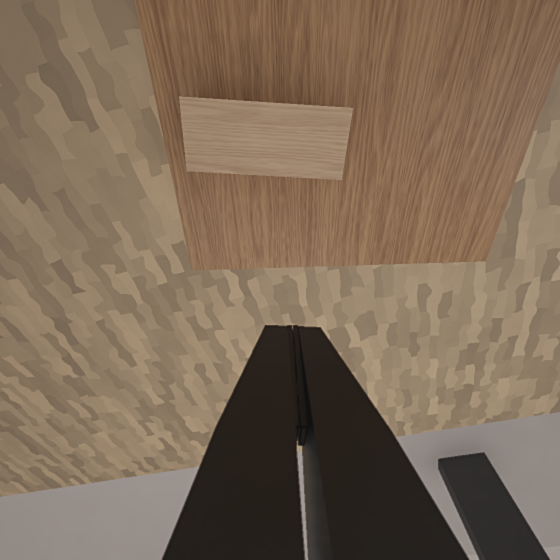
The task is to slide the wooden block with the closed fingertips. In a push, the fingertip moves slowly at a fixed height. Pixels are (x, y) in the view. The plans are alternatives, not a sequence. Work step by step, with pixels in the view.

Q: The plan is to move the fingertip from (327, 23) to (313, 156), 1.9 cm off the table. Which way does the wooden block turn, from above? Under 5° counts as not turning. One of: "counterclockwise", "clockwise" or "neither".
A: Center of mass: (266, 139)
Looking along the push, its line passes 3.2 cm left of the center of mass.
Pushing on the left turns it clockwise.
Answer: clockwise

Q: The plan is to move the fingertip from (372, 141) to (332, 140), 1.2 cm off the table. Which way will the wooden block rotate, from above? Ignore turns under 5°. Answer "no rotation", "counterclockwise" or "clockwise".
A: Center of mass: (266, 139)
Looking along the push, its line passes 0.1 cm right of the center of mass.
That leaves almost no lever to turn it.
Answer: no rotation

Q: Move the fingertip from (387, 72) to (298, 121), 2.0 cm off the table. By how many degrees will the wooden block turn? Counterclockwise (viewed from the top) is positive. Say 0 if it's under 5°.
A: Center of mass: (266, 139)
The line of the push goes through the center of mass.
The fingertip meets that side 60° from head-on, so it slides along it, and the force ends up left of the center of mass.
That turns it clockwise.
Answer: -11

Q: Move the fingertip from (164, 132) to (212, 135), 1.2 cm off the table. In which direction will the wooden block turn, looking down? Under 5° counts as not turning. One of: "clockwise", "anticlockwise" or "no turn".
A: Center of mass: (266, 139)
The line of the push goes through the center of mass.
That leaves almost no lever to turn it.
Answer: no turn

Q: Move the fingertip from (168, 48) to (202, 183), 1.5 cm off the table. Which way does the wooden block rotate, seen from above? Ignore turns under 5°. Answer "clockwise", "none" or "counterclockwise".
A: Center of mass: (266, 139)
Looking along the push, its line passes 4.9 cm right of the center of mass.
Pushing on the right turns it counterclockwise.
Answer: counterclockwise
